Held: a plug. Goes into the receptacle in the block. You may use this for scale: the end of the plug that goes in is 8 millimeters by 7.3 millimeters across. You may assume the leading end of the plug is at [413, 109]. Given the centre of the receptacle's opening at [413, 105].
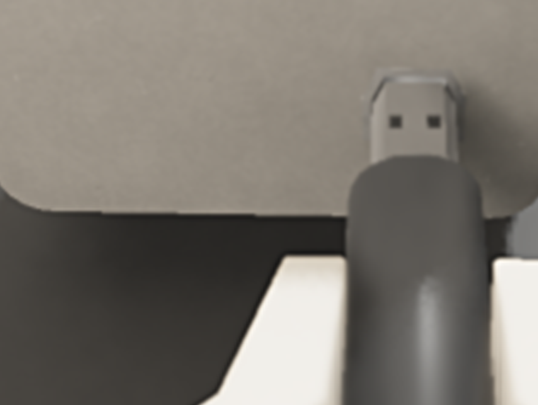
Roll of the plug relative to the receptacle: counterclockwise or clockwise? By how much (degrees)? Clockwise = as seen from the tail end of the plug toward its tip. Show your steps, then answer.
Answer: Across its tip, its midline runs from [372, 109] to [454, 109]
Matched to the receptacle, that would run from [372, 109] to [454, 109]
So it's rolled about 0°
Answer: 0 deg
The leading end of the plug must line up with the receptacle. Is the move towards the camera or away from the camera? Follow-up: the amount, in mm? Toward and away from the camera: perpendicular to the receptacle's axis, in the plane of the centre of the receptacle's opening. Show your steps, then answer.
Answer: Tip at [413, 109], receptacle at [413, 105]
Gap along the axis ≈ 3.2 mm
Pushed straight in, it lands at [414, 87]
Its miss has a component of 17.5 px towards the camera
Scale that way ≈ 7.48 px/mm
Offset = 17.5 / 7.48 = 2.3 mm
Answer: 2.3 mm away
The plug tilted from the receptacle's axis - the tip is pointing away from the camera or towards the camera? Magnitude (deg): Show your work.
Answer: If it were straight, the plug would be seen about 42° from end-on
It's seen about 42° from end-on
Its tail end leans 42 - 42 = 0°
Answer: 0 deg
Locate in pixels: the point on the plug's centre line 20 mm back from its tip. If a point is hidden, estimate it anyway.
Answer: [416, 265]
